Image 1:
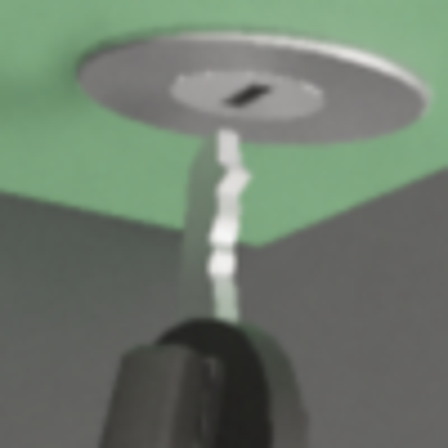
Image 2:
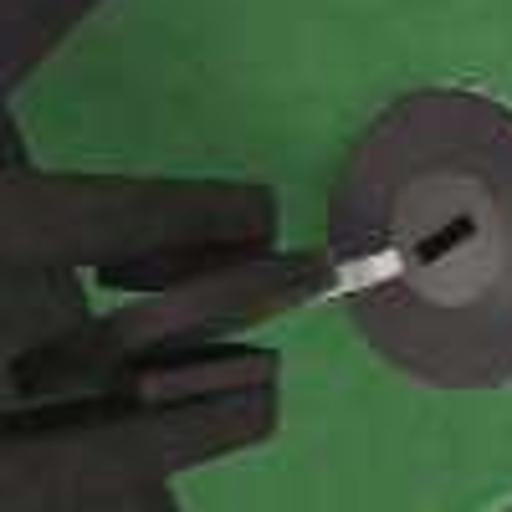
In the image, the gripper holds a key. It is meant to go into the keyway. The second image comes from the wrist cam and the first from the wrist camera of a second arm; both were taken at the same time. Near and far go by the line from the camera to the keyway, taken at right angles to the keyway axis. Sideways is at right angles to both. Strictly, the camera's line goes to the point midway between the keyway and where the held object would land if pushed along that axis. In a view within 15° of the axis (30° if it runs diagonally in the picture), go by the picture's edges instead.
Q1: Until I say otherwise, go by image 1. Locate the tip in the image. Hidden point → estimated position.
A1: (221, 134)

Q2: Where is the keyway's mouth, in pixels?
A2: (246, 95)

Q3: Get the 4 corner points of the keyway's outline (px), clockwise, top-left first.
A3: (217, 103), (252, 82), (277, 87), (240, 108)

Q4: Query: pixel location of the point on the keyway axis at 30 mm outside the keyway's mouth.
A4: (200, 406)

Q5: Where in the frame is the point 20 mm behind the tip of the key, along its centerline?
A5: (206, 339)

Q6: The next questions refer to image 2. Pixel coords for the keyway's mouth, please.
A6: (445, 239)

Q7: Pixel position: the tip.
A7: (397, 262)

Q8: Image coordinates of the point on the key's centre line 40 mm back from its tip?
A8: (102, 345)

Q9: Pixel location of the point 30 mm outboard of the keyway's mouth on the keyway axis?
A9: (234, 271)

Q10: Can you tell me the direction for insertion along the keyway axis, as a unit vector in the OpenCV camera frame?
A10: [0.59, -0.07, 0.80]

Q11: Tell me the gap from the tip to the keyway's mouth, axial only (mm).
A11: 2.8 mm

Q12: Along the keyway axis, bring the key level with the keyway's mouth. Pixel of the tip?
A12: (414, 260)

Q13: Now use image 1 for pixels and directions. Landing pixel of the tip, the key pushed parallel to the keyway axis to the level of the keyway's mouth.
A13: (225, 107)

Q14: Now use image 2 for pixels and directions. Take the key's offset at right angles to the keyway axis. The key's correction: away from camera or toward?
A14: Toward the camera.

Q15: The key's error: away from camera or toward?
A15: Away from the camera.

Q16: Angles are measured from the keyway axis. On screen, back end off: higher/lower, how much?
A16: Lower, 3.5°

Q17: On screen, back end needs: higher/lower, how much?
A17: Higher, 3.5°

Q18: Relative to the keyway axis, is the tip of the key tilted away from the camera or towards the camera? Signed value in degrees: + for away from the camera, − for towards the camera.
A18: 1.7

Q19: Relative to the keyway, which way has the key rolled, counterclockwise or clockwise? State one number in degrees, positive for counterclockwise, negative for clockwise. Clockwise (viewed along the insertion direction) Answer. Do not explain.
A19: -9.1

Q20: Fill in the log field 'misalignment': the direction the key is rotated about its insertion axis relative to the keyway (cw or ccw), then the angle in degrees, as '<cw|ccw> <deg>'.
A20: cw 9.1

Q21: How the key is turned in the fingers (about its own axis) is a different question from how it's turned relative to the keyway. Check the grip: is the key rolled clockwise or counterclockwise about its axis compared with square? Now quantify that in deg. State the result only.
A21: counterclockwise, 23.6°
